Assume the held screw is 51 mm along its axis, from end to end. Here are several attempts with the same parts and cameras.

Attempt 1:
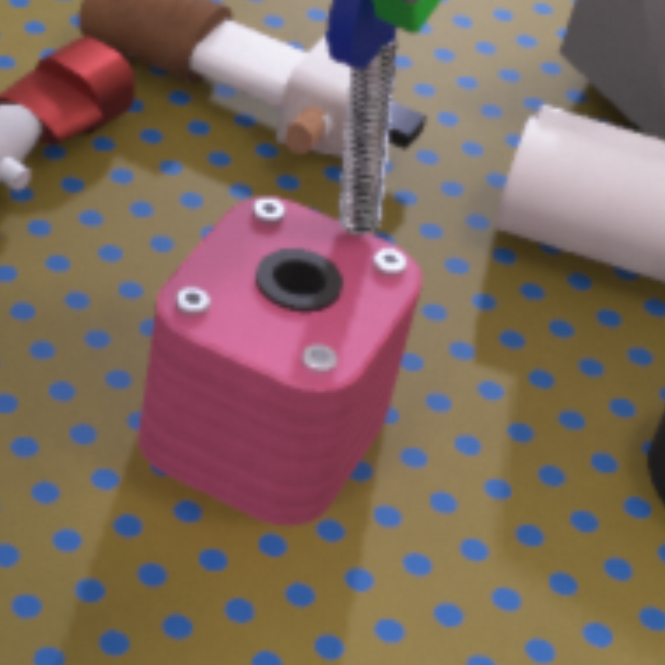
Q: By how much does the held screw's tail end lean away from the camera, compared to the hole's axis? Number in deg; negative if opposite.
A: -6
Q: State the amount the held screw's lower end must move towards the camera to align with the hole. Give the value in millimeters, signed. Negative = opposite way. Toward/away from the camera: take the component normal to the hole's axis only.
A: 13.8
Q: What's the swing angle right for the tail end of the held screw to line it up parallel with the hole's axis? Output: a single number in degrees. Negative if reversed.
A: 6

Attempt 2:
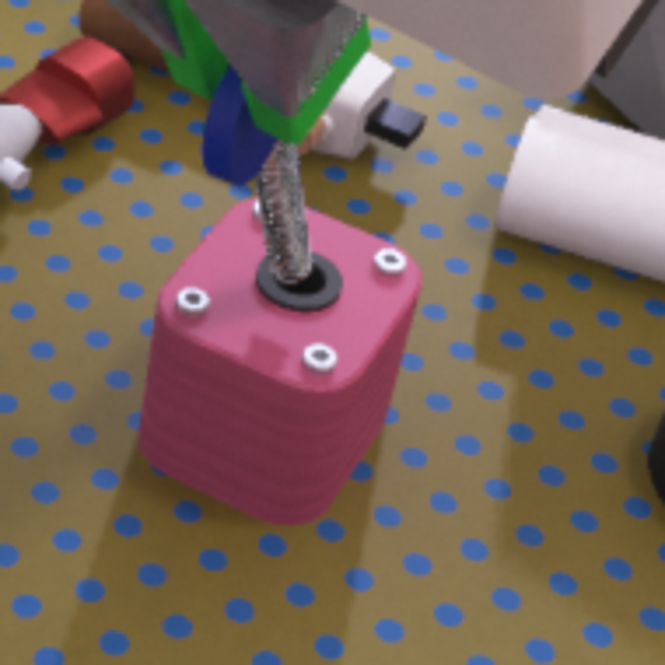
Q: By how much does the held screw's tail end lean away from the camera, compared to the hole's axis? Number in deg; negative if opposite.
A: -22
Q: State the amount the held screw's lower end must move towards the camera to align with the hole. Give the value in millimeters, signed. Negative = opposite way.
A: -2.9
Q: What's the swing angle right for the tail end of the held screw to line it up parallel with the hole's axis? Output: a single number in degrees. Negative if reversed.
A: 9

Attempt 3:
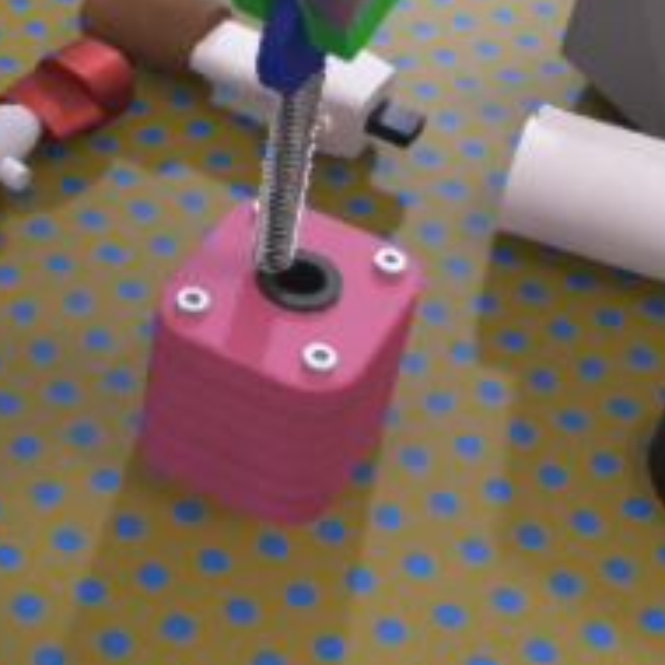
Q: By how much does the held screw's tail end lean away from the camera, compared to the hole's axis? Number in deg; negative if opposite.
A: -3
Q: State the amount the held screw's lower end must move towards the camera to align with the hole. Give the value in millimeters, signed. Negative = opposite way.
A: 2.0
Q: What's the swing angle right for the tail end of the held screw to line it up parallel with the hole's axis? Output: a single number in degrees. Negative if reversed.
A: 1
